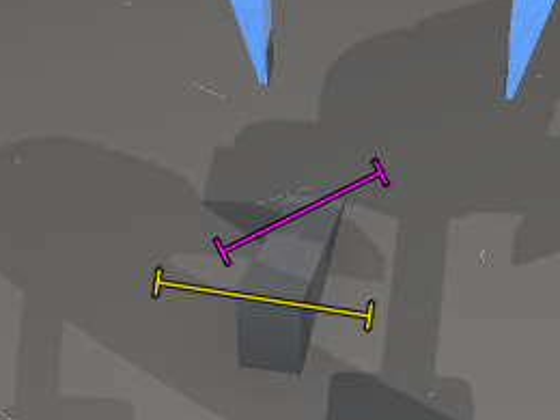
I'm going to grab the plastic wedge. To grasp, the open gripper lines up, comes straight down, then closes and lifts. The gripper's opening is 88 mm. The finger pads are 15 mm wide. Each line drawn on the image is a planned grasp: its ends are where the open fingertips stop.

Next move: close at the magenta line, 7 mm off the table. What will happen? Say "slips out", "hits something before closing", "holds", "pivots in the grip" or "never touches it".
slips out
